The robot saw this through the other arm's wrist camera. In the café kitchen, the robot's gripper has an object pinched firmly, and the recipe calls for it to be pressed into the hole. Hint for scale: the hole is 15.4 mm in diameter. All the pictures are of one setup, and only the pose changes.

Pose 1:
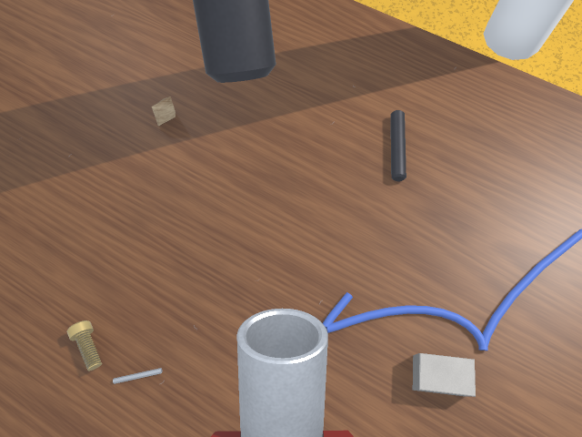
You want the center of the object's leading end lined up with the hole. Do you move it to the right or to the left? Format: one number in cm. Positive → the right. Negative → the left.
0.76
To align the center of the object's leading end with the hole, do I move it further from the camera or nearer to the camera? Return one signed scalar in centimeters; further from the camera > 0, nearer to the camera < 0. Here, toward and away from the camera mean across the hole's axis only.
-1.17
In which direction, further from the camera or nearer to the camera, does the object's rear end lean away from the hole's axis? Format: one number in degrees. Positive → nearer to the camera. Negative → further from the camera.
1.5

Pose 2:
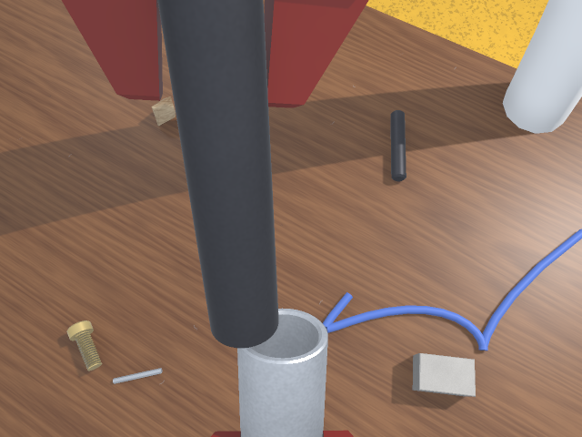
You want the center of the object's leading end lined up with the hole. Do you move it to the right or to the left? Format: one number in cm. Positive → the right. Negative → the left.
0.76
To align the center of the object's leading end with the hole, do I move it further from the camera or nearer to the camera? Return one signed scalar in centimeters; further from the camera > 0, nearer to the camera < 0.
0.32
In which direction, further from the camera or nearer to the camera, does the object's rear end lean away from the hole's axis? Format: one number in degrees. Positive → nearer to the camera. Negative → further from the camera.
10.6

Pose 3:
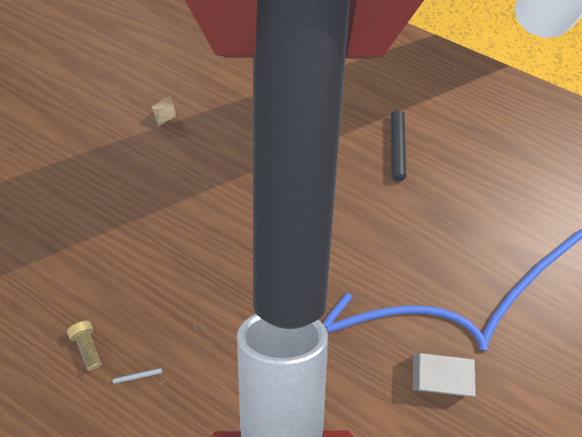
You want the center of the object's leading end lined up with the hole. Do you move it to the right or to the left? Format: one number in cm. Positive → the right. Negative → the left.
-0.12
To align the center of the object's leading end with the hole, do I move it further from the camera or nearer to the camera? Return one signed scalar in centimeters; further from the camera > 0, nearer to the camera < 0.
0.81
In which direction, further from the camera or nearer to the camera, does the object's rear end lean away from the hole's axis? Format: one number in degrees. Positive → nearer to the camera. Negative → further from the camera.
1.8

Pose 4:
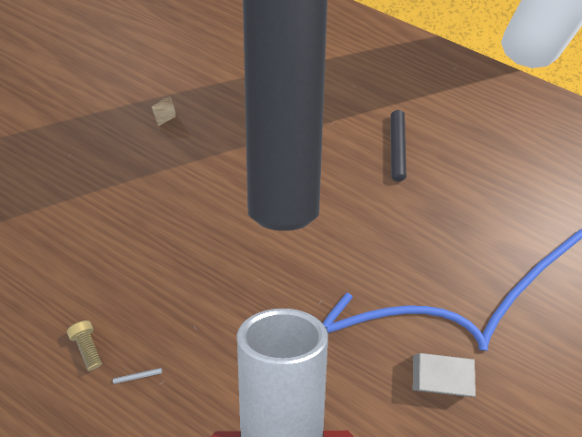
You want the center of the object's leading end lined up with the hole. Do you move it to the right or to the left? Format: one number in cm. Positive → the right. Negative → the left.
0.00
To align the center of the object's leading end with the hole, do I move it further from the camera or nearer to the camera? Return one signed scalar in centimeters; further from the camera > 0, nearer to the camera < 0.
0.00
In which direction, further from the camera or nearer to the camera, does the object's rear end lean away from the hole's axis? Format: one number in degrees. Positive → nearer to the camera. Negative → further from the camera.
0.0
